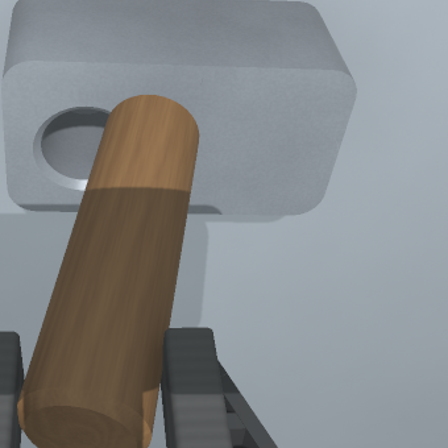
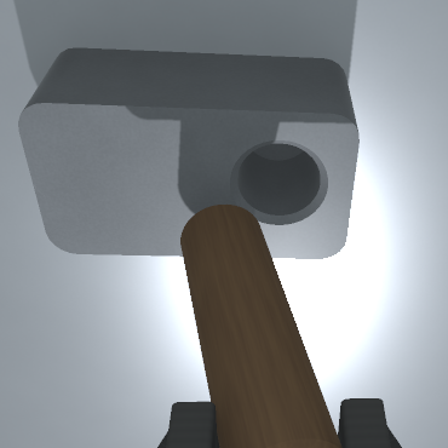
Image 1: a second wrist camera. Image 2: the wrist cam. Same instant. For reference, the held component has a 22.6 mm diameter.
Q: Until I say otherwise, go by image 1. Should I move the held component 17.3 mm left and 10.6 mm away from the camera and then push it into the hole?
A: No. Tilt the held component's tail end 12° right, pivoting on its tip. Then make that move, and slide it straight in.
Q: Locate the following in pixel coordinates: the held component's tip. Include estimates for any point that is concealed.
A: [153, 129]
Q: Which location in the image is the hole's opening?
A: [85, 150]
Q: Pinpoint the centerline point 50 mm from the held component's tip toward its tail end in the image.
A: [116, 284]
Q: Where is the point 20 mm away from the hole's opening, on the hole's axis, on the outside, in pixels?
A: [85, 201]
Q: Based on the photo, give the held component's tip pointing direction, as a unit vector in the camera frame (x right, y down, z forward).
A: [0.17, -0.68, 0.71]
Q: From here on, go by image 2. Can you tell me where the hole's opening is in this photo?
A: [279, 184]
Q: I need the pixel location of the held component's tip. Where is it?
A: [220, 235]
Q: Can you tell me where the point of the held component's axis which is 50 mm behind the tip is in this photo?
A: [255, 361]
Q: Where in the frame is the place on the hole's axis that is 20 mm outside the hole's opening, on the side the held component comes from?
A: [280, 227]
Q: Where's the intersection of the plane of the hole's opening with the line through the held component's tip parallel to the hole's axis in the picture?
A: [222, 220]
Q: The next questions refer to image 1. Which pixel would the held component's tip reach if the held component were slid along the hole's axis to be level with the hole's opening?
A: [151, 112]
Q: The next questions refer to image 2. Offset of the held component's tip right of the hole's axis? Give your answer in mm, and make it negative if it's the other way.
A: -15.6
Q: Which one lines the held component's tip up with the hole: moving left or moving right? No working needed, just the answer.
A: Right
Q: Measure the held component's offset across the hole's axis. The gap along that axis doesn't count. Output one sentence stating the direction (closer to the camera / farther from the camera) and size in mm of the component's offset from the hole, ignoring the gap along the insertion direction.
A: The component is 12.9 mm farther from the camera.
